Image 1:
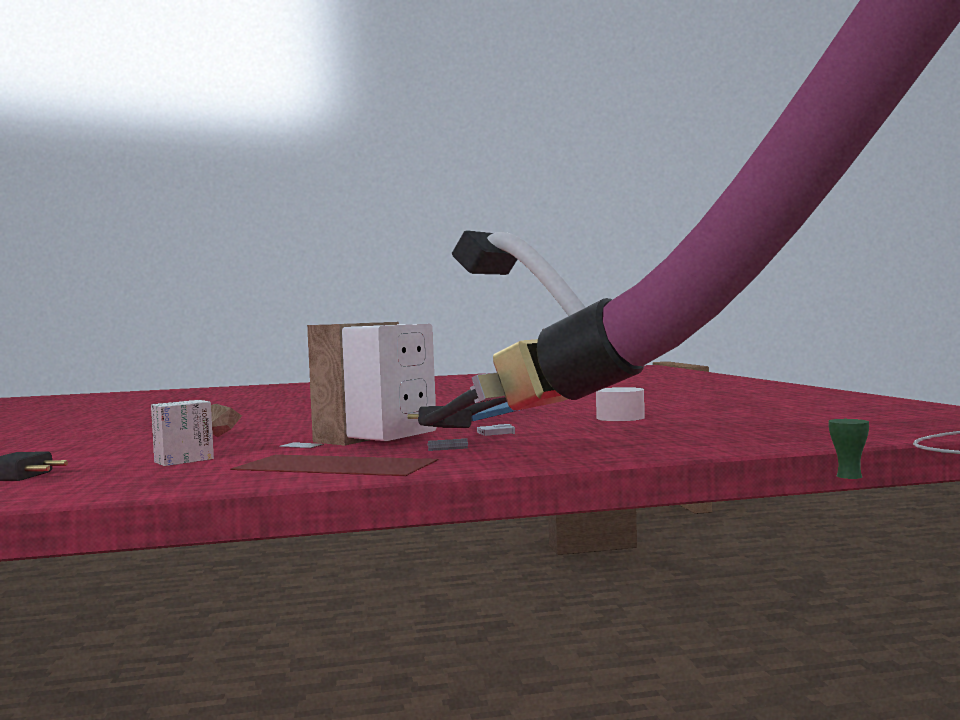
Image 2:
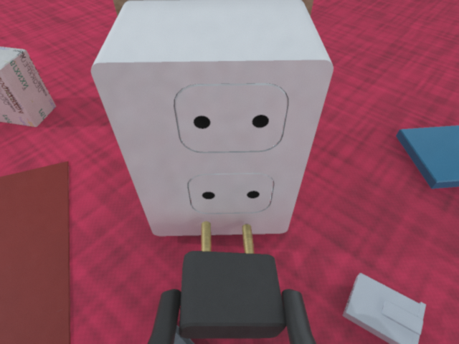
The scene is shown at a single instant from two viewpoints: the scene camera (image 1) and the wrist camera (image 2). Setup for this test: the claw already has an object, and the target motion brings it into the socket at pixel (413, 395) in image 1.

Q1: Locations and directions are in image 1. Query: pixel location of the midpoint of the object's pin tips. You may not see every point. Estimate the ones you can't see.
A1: (415, 417)
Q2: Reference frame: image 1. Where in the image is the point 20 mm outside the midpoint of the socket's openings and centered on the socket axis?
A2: (431, 396)
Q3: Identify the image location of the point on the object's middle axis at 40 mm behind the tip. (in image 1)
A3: (452, 417)
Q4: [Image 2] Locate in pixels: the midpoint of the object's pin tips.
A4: (226, 224)
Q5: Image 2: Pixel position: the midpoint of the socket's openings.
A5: (230, 195)
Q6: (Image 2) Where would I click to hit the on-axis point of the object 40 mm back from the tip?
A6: (231, 315)
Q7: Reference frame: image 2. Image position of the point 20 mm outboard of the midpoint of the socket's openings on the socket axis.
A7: (232, 237)
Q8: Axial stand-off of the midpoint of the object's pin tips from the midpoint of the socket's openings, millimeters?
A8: 3.5 mm
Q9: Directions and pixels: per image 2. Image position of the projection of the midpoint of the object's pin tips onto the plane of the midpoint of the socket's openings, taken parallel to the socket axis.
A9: (226, 218)
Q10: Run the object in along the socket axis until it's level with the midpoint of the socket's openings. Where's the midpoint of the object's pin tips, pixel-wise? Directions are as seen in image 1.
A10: (412, 417)
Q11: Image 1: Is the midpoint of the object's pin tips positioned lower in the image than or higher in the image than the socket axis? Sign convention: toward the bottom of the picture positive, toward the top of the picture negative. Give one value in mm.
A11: +18.2
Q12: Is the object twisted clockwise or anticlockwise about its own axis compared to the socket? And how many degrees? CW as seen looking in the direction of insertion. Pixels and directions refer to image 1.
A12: clockwise, 12 degrees
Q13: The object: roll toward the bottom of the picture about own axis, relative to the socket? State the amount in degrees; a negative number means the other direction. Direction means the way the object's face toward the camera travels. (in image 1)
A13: -12
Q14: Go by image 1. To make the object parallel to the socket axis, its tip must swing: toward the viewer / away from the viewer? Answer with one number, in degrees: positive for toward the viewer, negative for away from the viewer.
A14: -1
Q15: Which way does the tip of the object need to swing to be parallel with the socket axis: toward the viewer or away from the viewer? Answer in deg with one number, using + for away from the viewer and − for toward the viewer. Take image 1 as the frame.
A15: +1
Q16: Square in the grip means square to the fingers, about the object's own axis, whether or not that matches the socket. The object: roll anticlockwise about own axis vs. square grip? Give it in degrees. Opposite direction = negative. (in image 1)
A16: -11
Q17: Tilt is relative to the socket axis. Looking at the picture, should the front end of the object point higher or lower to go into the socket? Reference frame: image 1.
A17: higher
